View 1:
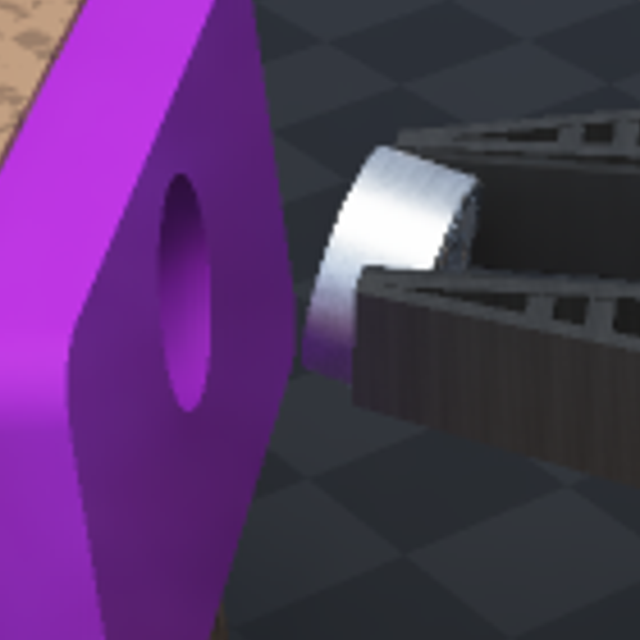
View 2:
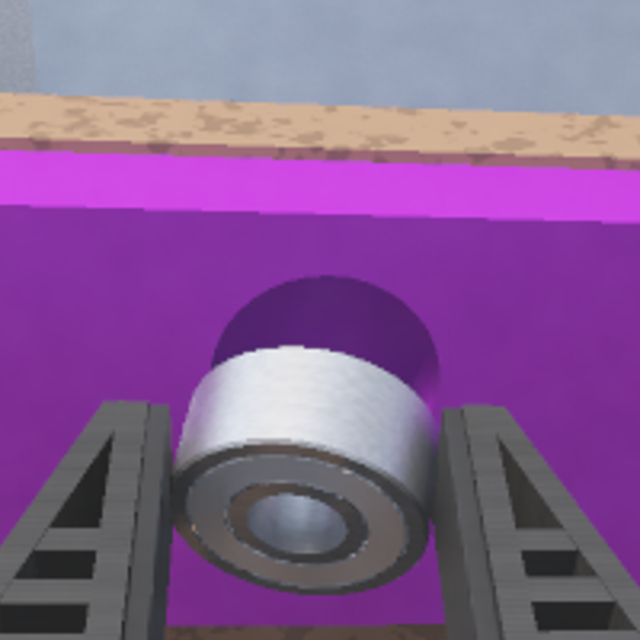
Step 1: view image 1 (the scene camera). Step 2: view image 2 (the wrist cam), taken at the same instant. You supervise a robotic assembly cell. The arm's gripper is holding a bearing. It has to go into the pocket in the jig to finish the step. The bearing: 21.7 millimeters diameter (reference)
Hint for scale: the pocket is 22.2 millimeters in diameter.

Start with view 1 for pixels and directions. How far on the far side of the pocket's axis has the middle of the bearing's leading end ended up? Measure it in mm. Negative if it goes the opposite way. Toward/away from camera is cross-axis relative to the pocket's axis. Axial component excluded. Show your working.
View 1: leading end at (345, 256), pocket at (185, 291)
View 2: leading end at (314, 434), pocket at (326, 380)
Let g be the gap along the axis, d the offset away from view 1's camera, and s the offset downward in view 1
s ≈ -2.5 mm
In view 1 it looks 14.8 mm out along the axis: 0.98 g + 0.22 d = 14.8
In view 2 it looks -1.3 mm across the axis (right is positive): 0.84 d - 0.54 s = -1.3
Solving: g = 15.8 mm, d = -3.2 mm
Final answer: -3.2

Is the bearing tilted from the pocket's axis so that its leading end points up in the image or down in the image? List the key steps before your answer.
Leading end at (345, 256)
10 mm back along its center line: (446, 293)
If it were straight, that would be at (452, 251)
The difference has a component of 41.1 px down in the image
At about 11.0 px/mm, that's 41.1 / 11.0 = 3.7 mm
Its back end leans asin(3.7 / 10) = 22° that way, so its leading end points up in the image
Final answer: up
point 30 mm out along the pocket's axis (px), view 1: (502, 276)
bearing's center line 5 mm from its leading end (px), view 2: (305, 480)
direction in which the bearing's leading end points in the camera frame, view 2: [0.11, -0.79, 0.60]
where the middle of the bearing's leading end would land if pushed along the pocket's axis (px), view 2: (310, 346)
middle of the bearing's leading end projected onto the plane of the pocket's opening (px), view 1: (177, 264)
